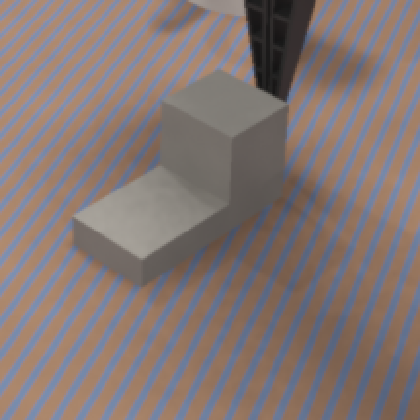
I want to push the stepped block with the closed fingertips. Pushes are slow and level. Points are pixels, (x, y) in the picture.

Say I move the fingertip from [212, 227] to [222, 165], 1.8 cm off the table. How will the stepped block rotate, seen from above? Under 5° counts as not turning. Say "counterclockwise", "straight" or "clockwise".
counterclockwise
